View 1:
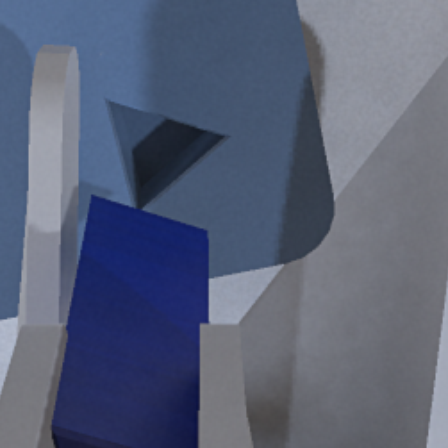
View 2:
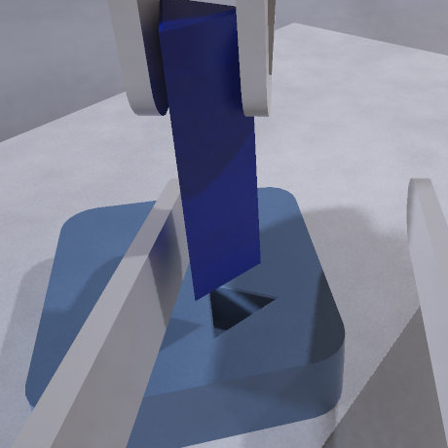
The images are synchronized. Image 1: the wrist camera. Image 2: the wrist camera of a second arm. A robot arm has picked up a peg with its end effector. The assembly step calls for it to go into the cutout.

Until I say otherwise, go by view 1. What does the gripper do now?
Tilt the peg's rear end 3° toward the camera, pivoting on its tip. Shift the peg 0.8 mm right and 8.3 mm toward the camera. Then guide it straight in.
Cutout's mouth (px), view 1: [156, 151]
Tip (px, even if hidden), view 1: [139, 241]
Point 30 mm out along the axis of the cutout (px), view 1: [148, 217]
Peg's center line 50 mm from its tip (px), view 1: [121, 421]
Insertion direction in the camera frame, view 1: [0.01, -0.39, 0.92]
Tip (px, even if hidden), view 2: [216, 271]
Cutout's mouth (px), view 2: [233, 305]
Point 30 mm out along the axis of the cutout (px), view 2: [225, 212]
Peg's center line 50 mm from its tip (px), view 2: [196, 78]
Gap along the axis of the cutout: 18.7 mm
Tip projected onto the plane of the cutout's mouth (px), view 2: [222, 328]
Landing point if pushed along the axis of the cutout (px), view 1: [145, 198]
